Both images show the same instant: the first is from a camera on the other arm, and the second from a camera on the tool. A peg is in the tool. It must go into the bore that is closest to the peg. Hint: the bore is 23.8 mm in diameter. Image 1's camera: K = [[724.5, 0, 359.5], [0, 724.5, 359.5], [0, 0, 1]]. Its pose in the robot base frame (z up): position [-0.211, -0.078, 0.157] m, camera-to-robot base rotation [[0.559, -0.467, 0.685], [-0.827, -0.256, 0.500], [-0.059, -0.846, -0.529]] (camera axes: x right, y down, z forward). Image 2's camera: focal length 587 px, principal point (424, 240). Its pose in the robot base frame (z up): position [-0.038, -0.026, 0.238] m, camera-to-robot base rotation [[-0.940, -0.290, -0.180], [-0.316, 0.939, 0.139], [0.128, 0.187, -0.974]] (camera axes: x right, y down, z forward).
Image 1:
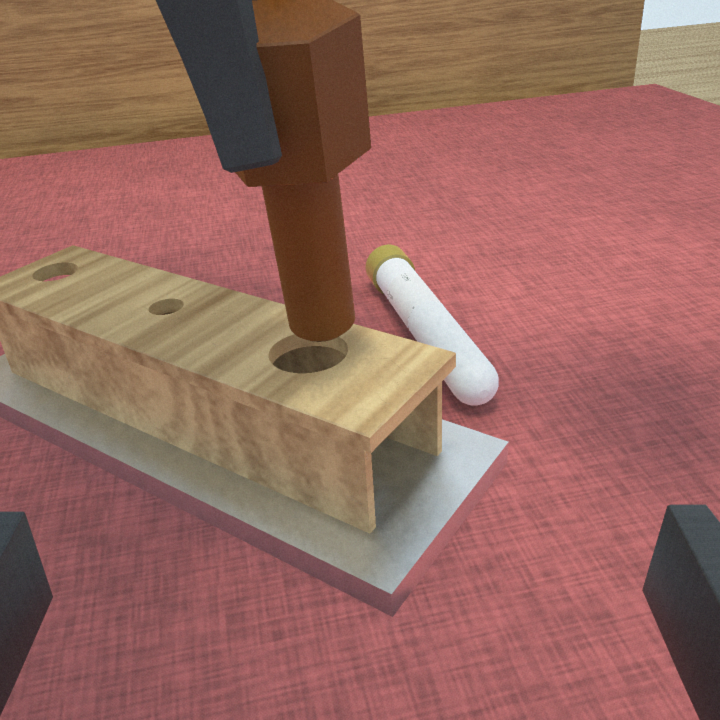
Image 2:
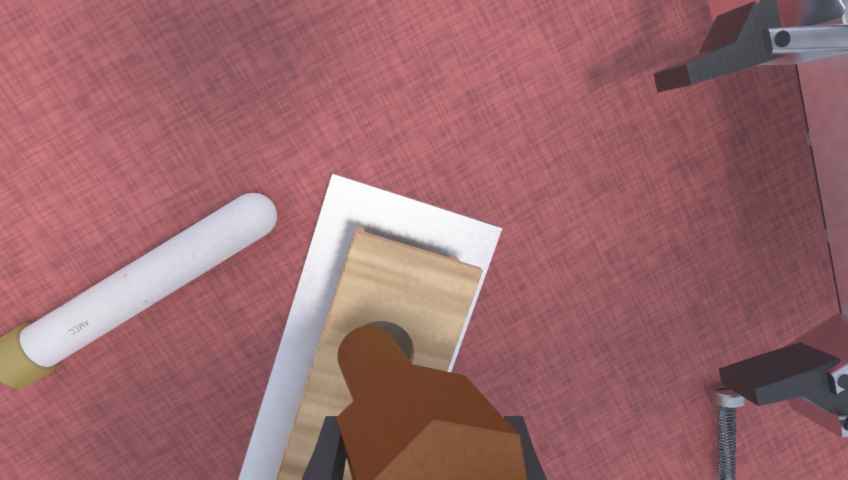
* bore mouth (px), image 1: (308, 351)
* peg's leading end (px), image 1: (322, 324)
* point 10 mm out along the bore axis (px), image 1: (305, 322)
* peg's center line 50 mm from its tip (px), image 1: (298, 169)
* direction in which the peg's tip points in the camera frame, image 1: [0.09, 0.75, 0.66]
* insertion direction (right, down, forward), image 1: [0.06, 0.85, 0.53]
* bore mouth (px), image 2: (380, 353)
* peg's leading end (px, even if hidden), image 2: (366, 352)
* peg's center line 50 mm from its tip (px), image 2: (405, 421)
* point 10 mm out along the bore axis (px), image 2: (381, 365)
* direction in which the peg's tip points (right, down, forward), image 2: [-0.29, -0.17, 0.94]
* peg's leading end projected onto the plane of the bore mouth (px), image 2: (365, 344)
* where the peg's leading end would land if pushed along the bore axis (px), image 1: (324, 344)

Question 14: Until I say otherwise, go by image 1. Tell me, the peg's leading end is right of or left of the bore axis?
right

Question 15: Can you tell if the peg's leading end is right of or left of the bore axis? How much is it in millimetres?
right, 5.1 mm

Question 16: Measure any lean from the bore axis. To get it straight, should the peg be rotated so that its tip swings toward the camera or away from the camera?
Toward the camera

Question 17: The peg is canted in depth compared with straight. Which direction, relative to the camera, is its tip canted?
Away from the camera

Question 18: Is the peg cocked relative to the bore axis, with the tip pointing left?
no

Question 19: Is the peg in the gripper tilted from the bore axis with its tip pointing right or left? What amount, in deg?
right, 3°

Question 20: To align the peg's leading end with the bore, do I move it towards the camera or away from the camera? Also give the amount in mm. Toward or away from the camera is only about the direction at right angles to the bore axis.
towards, 3.3 mm

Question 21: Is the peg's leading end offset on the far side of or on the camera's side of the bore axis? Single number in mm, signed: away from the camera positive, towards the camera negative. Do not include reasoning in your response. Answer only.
3.3

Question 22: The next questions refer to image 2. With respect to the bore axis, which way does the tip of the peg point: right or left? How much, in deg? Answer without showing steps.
left, 9°

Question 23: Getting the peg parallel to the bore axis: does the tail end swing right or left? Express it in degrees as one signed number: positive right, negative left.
-9
